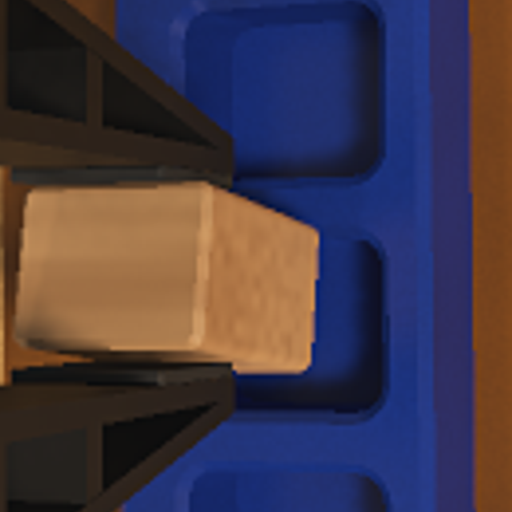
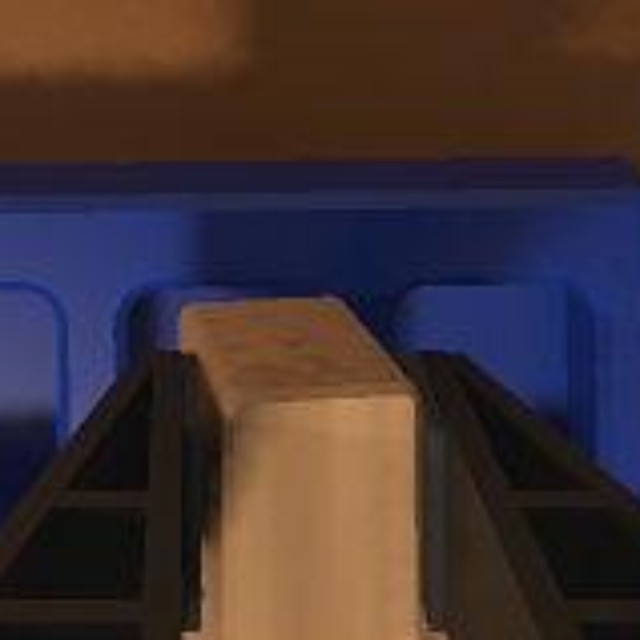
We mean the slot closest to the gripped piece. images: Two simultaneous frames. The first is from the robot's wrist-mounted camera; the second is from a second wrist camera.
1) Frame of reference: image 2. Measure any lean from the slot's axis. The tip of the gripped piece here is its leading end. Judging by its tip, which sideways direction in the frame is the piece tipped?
Left
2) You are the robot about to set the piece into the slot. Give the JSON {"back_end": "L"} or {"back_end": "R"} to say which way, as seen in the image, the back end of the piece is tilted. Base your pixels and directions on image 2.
{"back_end": "R"}
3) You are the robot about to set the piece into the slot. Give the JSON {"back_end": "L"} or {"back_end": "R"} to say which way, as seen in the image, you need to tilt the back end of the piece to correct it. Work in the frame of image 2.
{"back_end": "L"}
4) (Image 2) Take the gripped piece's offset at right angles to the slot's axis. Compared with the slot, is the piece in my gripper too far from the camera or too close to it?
It's too close to the camera.
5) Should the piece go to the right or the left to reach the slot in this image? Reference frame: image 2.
The left
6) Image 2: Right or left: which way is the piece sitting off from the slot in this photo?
right
